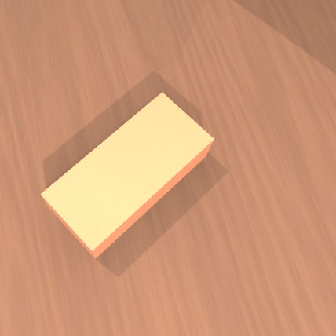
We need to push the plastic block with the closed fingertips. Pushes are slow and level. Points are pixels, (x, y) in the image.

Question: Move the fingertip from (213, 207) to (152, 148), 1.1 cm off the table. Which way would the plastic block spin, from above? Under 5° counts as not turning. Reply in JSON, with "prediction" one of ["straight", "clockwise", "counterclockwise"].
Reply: {"prediction": "counterclockwise"}
